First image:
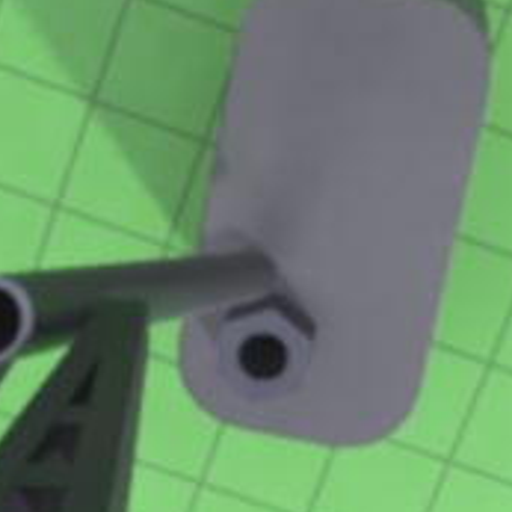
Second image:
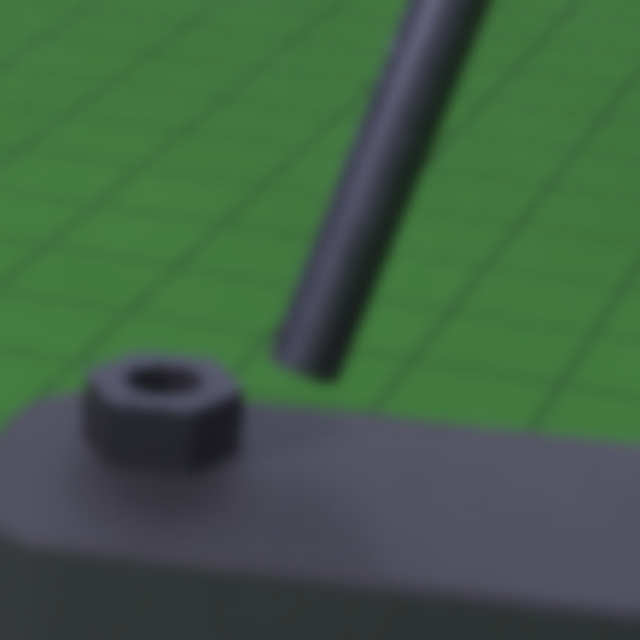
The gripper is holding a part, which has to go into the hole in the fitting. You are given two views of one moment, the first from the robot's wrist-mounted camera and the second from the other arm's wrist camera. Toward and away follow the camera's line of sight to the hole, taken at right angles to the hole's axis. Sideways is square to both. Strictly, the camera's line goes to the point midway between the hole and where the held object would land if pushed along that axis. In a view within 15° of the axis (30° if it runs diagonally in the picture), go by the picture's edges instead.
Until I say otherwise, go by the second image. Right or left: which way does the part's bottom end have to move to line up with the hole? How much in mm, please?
13 mm left

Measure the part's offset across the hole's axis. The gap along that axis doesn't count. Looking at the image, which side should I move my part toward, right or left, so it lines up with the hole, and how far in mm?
Left, 13 mm

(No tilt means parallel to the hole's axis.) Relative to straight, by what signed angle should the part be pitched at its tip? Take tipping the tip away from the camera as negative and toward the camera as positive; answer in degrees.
-5°

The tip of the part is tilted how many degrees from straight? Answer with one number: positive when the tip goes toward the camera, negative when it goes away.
+5°

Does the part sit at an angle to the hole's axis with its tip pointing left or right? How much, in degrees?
18° left

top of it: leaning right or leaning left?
right

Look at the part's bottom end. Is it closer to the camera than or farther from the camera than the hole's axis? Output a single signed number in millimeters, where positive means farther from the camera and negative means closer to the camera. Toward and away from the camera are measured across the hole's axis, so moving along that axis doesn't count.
2

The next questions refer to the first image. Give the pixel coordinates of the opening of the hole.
(263, 356)

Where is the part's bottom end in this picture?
(251, 275)

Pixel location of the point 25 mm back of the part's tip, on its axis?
(211, 281)

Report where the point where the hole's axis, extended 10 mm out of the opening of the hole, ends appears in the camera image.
(253, 384)

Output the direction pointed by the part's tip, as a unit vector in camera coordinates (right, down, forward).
[0.06, 0.11, 0.99]

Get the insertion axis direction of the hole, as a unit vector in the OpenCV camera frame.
[0.00, -0.20, 0.98]

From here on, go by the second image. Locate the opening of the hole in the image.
(164, 380)

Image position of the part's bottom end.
(304, 367)

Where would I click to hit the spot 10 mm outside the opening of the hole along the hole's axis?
(168, 283)

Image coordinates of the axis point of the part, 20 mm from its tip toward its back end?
(379, 179)

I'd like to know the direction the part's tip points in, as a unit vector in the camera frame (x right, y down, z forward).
[-0.35, 0.89, 0.29]

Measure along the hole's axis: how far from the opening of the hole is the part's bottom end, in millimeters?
1 mm

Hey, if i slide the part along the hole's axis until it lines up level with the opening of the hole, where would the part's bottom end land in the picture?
(303, 379)

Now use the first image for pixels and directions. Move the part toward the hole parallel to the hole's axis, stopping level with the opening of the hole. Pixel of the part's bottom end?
(253, 272)

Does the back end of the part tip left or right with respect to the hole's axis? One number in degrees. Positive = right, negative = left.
-10
